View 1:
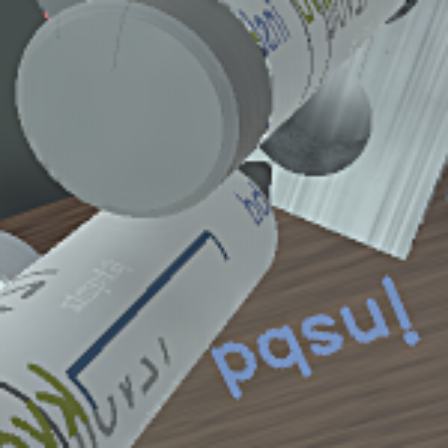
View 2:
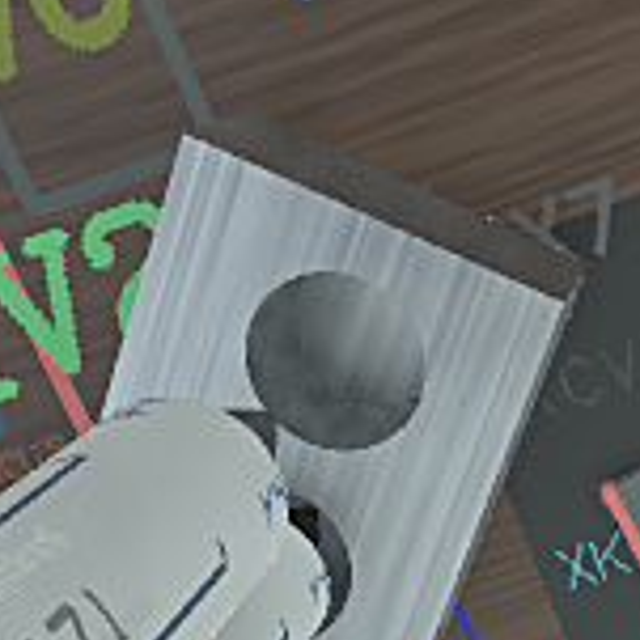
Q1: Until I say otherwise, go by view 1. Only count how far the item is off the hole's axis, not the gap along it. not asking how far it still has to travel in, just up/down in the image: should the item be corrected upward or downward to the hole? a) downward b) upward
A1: b
